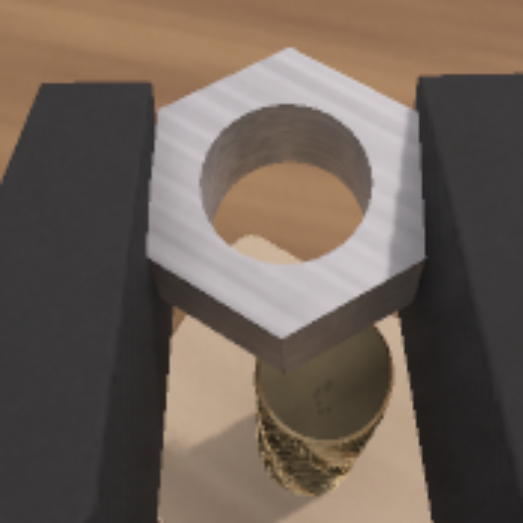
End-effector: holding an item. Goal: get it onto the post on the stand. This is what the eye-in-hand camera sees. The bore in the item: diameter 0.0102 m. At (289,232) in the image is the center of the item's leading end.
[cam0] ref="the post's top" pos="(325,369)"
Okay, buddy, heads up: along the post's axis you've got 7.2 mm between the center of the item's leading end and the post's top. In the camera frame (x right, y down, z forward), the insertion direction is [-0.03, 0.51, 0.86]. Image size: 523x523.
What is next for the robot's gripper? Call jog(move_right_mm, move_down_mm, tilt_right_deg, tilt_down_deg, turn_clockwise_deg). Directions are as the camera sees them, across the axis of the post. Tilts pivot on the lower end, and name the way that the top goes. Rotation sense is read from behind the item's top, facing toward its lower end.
jog(2.7, 7.3, 2, 2, 0)
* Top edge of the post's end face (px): (324,300)
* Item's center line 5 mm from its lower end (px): (287,203)
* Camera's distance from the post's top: 7.1 cm
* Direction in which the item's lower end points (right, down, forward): [0.01, 0.54, 0.84]
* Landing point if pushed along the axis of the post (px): (287,265)
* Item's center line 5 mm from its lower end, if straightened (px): (290,205)
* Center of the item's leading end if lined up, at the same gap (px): (330,345)
